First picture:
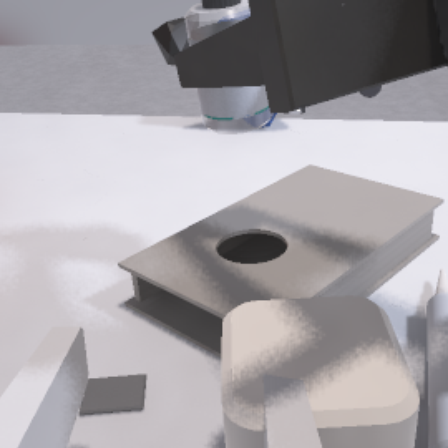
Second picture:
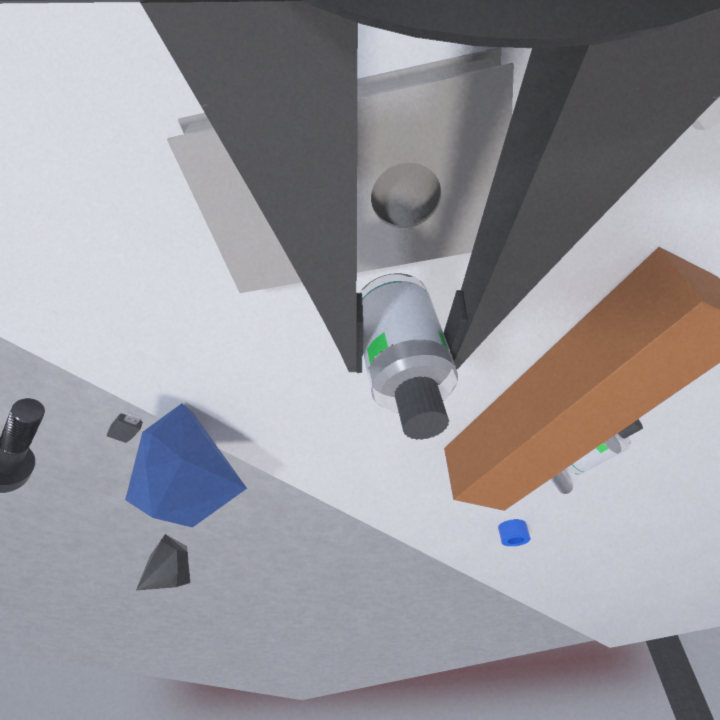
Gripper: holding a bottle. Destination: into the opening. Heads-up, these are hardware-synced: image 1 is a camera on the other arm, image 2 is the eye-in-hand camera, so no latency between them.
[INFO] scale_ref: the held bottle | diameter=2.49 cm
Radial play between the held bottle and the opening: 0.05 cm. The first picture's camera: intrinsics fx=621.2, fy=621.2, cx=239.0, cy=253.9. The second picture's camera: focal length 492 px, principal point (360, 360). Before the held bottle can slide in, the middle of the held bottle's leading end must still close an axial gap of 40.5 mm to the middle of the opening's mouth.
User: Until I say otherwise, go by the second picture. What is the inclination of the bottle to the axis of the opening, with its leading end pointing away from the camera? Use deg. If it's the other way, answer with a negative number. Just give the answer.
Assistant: -1

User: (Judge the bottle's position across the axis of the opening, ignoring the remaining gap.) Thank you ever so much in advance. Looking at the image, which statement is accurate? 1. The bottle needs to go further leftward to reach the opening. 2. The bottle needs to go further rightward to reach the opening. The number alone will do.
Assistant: 2

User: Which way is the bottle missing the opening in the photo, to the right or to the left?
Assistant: It's missing it to the left.

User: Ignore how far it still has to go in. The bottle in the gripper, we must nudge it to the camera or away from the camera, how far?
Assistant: To the camera, 13.1 mm.
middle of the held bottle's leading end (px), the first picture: (238, 122)
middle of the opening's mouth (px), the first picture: (251, 245)
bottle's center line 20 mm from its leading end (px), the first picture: (230, 66)
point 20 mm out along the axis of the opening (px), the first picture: (249, 194)
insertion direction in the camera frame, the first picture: [0.05, 0.87, 0.49]
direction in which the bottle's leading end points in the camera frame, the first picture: [0.13, 0.83, 0.54]
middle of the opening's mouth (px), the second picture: (406, 197)
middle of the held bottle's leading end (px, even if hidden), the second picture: (390, 299)
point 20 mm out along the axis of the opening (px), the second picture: (411, 226)
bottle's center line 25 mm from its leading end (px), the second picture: (405, 353)
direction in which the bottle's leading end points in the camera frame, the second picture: [-0.14, -0.72, 0.68]
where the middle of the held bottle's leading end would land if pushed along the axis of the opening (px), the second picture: (382, 232)
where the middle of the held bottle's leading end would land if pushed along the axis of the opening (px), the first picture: (244, 224)

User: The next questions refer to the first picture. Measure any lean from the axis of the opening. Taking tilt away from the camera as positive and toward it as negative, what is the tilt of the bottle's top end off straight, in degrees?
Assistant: -3°

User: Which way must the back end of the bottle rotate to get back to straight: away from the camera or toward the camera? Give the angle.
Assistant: Away from the camera, 3°

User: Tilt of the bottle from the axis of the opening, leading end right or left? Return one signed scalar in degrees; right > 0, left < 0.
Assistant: +5
